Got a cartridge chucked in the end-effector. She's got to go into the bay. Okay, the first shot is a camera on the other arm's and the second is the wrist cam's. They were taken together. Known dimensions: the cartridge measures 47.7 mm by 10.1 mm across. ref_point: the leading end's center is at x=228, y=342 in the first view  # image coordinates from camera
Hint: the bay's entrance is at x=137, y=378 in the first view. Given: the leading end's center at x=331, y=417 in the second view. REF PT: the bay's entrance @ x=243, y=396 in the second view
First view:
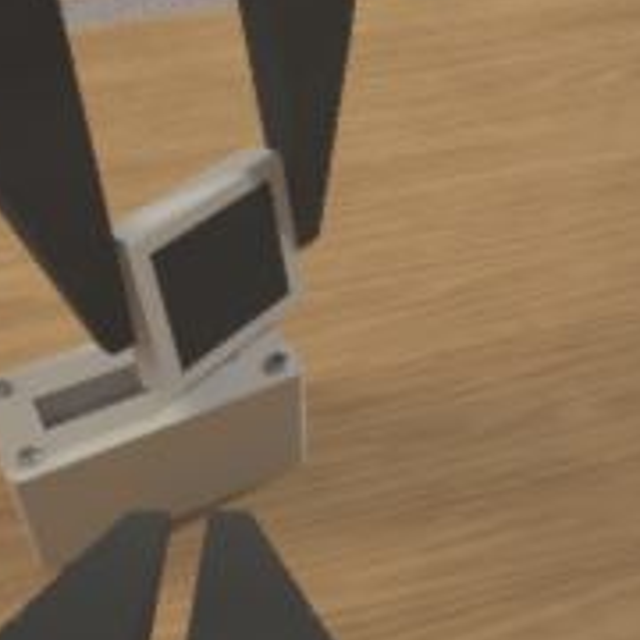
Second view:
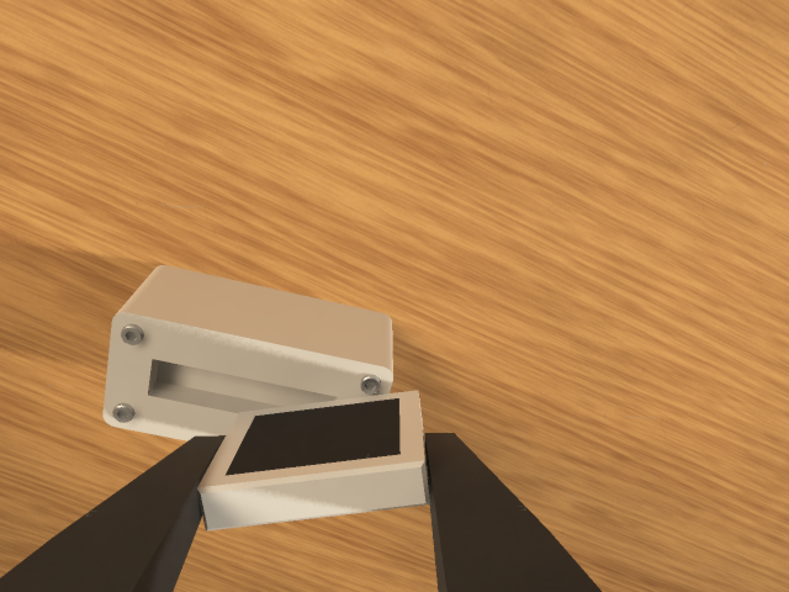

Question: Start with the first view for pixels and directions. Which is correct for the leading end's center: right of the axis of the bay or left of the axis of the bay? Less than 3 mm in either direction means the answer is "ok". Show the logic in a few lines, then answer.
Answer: Leading end at x=228, y=342, bay at x=137, y=378
Gap along the axis ≈ 1.1 mm
Pushed straight in, it lands at x=228, y=345
Its miss has a component of 95.2 px right
Scale that way ≈ 4.14 px/mm
Offset = 95.2 / 4.14 = 23.0 mm
Final answer: Right
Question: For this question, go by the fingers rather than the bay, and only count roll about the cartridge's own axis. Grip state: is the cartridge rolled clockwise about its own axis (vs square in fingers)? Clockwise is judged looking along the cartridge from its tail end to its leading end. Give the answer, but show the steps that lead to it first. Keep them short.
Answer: Across its leading end, its midline runs from x=159, y=393 to x=289, y=296
Square in the fingers, that would run from x=152, y=389 to x=297, y=299
So it's rolled about 7° counterclockwise
Final answer: No
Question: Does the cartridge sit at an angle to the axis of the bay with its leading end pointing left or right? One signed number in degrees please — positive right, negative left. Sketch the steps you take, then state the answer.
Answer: Leading end at x=228, y=342
30 mm back along its center line: x=203, y=237
If it were straight, that would be at x=218, y=245
The difference has a component of 13.4 px left
At about 4.41 px/mm, that's 13.4 / 4.41 = 3.0 mm
Its tail end leans asin(3.0 / 30) = 6° that way, so its leading end points right
Final answer: 6
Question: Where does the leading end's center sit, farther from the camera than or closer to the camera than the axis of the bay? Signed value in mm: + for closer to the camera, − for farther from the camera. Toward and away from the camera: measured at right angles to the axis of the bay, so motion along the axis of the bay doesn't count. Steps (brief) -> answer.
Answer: The first view: leading end at x=228, y=342, bay at x=137, y=378
The second view: leading end at x=331, y=417, bay at x=243, y=396
Let g be the gap along the axis, d the offset away from the first view's camera, and s the offset to the right in the first view
s ≈ 23.0 mm
In the first view it looks 4.3 mm out along the axis: 0.72 g + 0.69 d - 0.05 s = 4.3
In the second view it looks -1.8 mm out along the axis: 0.55 g - 0.83 d + 0.13 s = -1.8
Solving: g = 1.2 mm, d = 6.6 mm
Final answer: -6.6
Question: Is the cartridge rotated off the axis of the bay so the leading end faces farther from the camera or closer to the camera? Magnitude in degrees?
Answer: Closer, 8°
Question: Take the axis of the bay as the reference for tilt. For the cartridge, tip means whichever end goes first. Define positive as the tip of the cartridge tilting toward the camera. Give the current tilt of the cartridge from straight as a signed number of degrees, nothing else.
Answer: 8
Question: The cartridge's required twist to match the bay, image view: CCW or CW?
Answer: CW
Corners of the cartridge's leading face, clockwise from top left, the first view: x=148, y=387, x=278, y=292, x=301, y=300, x=171, y=399
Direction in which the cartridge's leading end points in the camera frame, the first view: [0.16, 0.81, 0.56]
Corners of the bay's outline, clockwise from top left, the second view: x=152, y=358, x=338, y=397, x=329, y=431, x=147, y=395
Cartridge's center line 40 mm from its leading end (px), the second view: x=314, y=493
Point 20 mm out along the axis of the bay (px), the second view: x=227, y=440
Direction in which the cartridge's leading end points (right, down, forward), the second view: [0.00, -0.22, 0.97]
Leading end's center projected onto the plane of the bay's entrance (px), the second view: x=331, y=415
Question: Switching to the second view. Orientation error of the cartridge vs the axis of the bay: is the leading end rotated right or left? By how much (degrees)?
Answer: Right, 3°
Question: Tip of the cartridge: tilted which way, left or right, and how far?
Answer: 3° to the right
